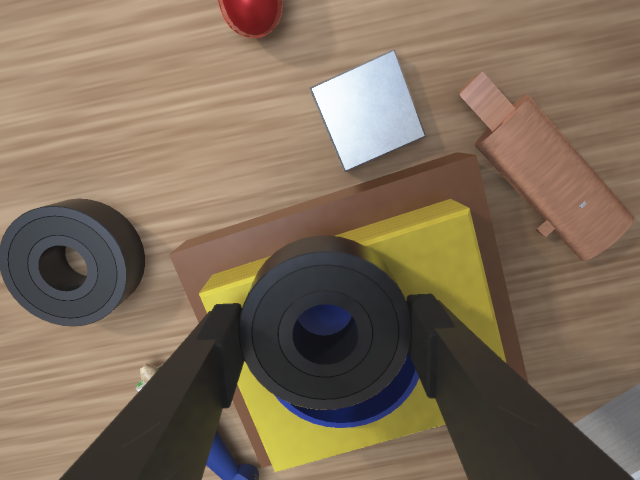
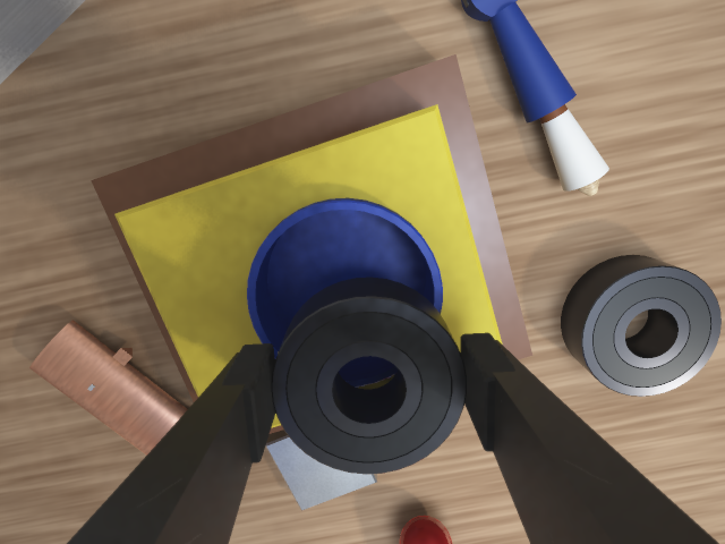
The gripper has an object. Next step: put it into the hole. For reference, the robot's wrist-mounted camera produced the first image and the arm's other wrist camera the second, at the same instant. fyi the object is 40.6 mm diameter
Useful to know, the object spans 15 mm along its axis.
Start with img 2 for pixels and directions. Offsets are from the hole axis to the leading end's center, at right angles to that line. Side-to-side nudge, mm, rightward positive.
-5.4 mm
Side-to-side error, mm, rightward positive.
5.4 mm
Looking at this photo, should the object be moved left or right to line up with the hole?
It should be moved left.
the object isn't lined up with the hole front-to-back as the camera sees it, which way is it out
back, away from the camera
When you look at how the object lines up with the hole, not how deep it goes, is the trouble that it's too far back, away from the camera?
Yes
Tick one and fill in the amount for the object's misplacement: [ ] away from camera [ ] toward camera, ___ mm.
Away from camera, 15.0 mm
